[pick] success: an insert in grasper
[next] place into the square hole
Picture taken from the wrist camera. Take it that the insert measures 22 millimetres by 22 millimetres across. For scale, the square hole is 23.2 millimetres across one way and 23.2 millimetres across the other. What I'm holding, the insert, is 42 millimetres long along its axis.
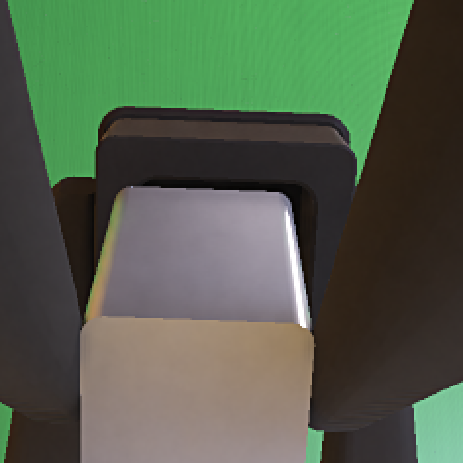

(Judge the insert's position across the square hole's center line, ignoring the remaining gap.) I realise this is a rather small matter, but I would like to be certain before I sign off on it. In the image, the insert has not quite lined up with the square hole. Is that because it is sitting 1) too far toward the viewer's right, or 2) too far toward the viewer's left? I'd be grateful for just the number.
2

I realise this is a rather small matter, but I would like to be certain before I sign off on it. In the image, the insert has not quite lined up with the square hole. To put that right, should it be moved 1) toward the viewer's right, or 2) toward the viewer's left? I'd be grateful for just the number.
1

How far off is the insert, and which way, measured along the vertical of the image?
1 mm toward the top

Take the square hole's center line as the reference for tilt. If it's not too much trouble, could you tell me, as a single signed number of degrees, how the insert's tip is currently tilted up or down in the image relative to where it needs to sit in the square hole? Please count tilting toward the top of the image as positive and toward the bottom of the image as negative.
+7°

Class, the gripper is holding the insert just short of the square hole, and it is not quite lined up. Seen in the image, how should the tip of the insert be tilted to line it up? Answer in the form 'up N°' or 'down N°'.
down 7°
